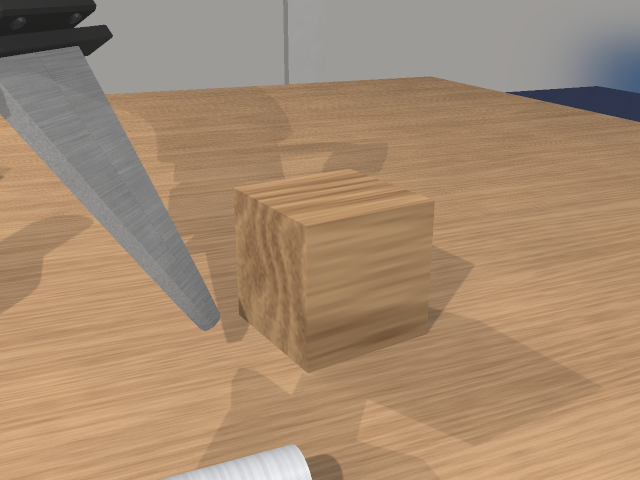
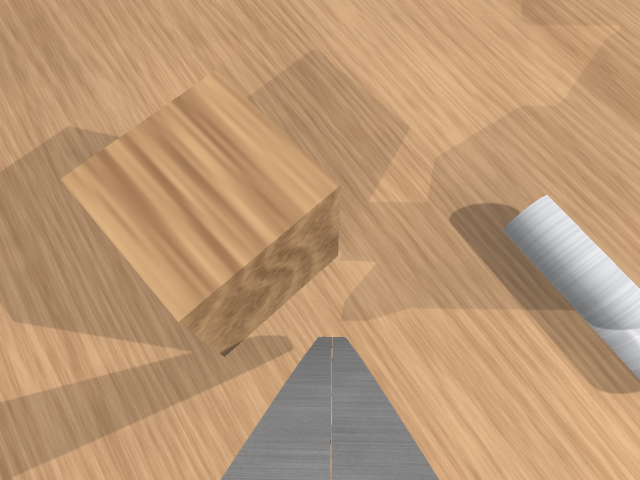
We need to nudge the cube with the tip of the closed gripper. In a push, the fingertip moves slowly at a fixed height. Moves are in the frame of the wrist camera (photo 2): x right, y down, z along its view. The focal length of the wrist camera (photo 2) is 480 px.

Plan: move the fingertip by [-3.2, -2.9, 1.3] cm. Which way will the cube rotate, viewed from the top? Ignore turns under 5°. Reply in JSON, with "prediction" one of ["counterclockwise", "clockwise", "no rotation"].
{"prediction": "no rotation"}

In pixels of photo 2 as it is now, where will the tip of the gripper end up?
[245, 255]
